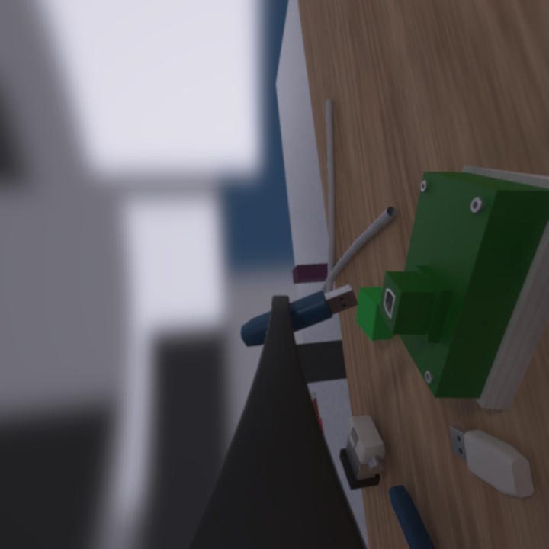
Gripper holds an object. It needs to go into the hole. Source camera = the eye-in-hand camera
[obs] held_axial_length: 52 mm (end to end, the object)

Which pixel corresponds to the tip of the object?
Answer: [353, 292]
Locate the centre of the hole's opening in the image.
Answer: [388, 301]
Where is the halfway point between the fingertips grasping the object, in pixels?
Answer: [280, 317]
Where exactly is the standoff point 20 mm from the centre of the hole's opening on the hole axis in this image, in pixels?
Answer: [339, 301]
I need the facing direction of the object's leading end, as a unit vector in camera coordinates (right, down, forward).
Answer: [0.91, -0.39, -0.15]
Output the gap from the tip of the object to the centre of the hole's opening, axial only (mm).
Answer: 12.9 mm
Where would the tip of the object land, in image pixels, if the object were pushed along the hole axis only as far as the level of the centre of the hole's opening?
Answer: [383, 293]
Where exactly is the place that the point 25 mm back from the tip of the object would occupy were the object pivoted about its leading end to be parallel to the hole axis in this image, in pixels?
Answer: [295, 292]
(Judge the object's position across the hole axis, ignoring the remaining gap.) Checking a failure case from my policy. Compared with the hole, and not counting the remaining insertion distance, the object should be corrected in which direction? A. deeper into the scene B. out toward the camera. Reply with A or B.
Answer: B
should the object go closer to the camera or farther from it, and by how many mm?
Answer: closer to the camera, 6.4 mm
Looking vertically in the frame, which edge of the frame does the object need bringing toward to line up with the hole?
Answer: The bottom edge
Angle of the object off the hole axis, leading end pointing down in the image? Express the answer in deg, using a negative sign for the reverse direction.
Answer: -23
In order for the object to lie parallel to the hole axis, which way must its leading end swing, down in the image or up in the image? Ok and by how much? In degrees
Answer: down, 23 degrees
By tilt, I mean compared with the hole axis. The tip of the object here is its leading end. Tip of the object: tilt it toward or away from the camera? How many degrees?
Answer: Away, 11°
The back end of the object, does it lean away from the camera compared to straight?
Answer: Yes
